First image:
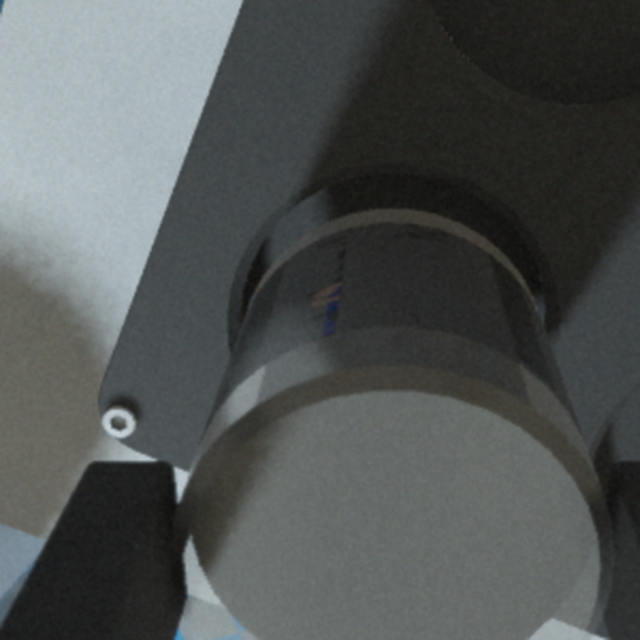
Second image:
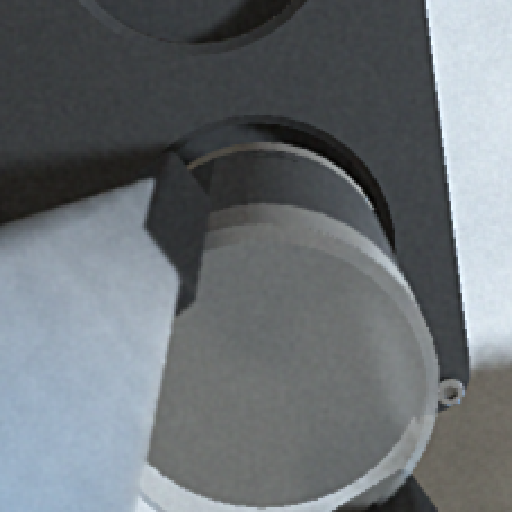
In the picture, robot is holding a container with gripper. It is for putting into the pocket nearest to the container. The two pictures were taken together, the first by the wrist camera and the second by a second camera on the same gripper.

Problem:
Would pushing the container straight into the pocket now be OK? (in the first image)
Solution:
Yes. It's lined up and straight, so push it straight in.
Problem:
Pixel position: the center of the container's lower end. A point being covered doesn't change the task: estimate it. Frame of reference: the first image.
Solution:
(392, 355)
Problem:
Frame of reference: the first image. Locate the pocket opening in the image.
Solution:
(393, 333)
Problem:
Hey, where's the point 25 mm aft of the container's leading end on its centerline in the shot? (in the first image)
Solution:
(392, 416)
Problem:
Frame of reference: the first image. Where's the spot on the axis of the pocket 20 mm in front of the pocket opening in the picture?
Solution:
(393, 376)
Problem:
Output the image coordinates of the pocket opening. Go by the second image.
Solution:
(256, 253)
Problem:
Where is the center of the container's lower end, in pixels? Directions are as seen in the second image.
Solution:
(260, 263)
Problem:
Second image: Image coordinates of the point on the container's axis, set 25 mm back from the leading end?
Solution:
(261, 301)
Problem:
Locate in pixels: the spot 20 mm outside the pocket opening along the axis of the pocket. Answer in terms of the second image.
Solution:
(257, 280)
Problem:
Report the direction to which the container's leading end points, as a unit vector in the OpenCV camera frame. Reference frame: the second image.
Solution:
[0.03, -0.32, 0.95]
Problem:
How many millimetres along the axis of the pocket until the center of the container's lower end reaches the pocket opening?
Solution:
9 mm
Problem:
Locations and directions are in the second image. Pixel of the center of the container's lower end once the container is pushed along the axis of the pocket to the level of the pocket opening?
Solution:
(260, 252)
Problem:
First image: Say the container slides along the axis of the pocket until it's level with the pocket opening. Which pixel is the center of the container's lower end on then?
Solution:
(392, 337)
